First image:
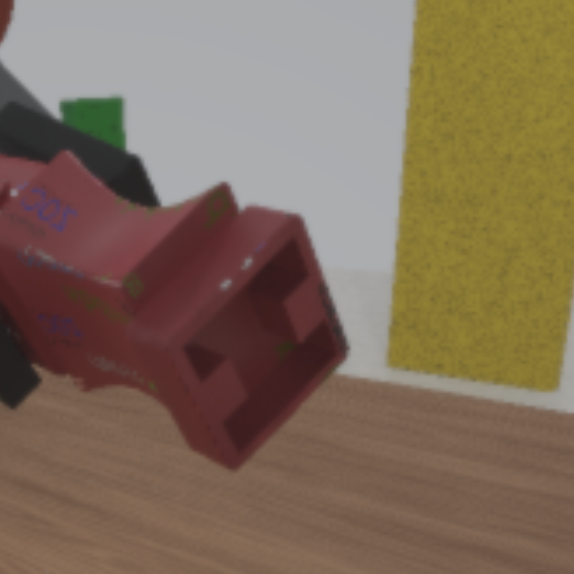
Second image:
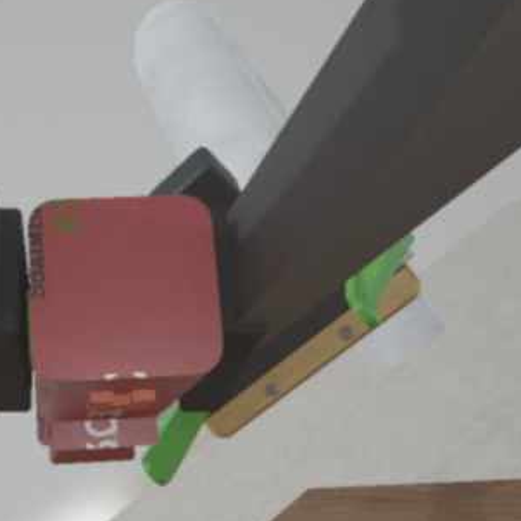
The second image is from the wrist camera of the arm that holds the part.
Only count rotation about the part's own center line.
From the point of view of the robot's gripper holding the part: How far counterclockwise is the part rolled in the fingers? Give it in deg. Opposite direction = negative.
3
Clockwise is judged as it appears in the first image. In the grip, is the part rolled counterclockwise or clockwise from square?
Clockwise
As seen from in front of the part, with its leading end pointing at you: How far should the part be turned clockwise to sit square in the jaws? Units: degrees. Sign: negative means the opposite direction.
-3
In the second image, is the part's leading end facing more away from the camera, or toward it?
Away
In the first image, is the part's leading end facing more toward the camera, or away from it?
Toward
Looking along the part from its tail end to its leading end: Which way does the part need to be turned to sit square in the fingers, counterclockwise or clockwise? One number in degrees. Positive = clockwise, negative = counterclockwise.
3
